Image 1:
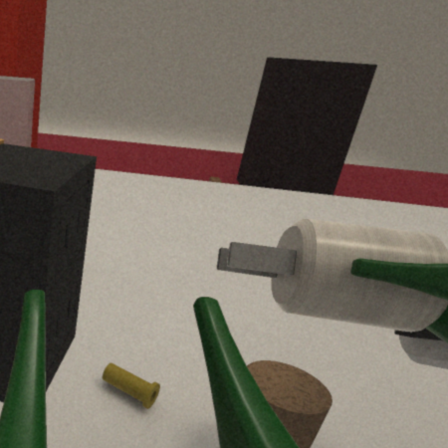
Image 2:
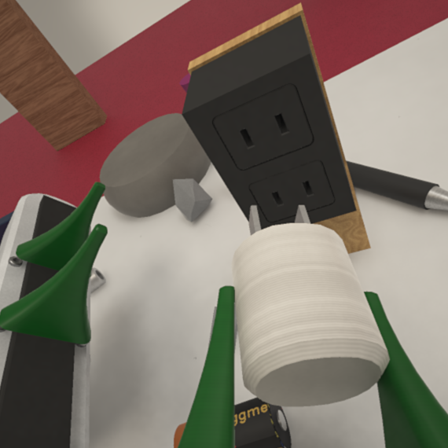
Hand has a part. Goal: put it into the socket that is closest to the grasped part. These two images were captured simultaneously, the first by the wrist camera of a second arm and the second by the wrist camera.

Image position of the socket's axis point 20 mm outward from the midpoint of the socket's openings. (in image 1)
(142, 243)

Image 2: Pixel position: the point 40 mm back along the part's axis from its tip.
(308, 347)

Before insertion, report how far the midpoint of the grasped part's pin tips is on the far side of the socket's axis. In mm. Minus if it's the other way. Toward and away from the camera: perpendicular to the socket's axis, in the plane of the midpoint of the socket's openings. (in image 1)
2.3

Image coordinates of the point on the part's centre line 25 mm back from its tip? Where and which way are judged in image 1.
(324, 270)

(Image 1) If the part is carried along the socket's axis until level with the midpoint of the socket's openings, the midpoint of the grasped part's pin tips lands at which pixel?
(74, 228)

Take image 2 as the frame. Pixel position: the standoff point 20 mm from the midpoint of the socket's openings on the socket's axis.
(265, 167)

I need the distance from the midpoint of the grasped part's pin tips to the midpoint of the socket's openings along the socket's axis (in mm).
41.2 mm

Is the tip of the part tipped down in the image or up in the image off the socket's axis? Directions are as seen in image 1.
down

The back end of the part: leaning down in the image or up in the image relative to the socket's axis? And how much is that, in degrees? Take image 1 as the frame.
up, 2.9°

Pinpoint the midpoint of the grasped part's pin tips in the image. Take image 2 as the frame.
(275, 213)

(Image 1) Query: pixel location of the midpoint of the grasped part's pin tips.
(222, 256)

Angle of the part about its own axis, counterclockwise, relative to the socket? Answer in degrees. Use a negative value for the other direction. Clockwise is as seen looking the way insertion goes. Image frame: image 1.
-28.7

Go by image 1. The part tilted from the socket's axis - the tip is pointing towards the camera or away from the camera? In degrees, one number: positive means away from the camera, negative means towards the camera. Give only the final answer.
-6.5

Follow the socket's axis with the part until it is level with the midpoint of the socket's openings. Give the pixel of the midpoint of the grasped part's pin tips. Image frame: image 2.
(270, 130)

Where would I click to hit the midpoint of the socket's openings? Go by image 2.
(263, 131)

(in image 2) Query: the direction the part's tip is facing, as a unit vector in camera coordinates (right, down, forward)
[-0.07, -0.74, 0.67]

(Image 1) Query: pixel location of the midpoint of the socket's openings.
(72, 230)

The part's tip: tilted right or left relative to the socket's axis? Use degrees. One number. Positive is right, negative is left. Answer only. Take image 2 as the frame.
-6.6

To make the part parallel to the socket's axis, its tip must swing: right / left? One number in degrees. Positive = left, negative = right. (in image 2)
-6.6
